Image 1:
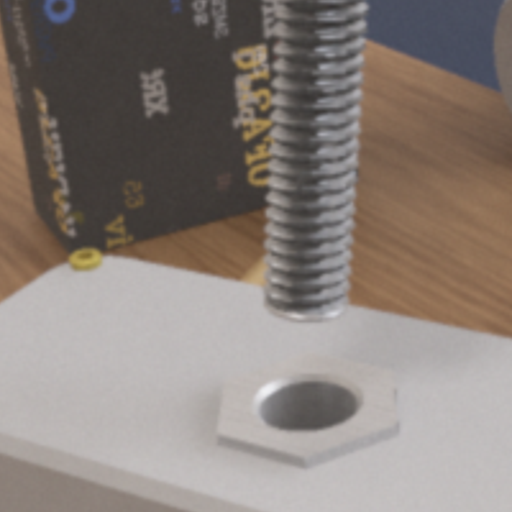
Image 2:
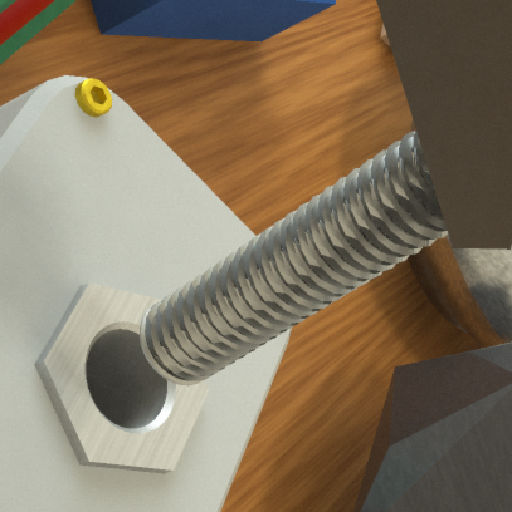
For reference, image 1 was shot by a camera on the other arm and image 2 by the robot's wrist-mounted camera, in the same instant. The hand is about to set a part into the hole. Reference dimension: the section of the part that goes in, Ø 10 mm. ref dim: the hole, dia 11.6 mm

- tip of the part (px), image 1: (305, 307)
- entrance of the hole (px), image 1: (307, 401)
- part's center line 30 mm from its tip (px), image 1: (319, 44)
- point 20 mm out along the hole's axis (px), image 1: (293, 246)
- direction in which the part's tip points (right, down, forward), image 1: [-0.03, 0.89, 0.45]
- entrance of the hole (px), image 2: (131, 376)
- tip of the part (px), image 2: (175, 344)
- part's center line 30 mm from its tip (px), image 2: (366, 223)
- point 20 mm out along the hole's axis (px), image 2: (259, 331)
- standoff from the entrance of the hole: 10.7 mm
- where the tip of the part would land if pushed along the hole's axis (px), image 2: (109, 368)
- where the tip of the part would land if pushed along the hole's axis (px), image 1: (312, 387)

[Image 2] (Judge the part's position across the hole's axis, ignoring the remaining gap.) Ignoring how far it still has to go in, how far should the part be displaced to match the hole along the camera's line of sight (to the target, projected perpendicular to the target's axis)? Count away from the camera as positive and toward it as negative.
+2.7 mm

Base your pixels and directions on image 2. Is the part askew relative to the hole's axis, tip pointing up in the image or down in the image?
down

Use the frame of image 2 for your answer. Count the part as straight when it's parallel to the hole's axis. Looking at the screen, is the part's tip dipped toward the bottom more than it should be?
Yes

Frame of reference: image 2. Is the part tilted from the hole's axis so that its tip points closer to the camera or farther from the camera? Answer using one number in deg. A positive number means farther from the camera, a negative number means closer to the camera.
2

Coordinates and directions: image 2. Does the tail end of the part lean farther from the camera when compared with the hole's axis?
no
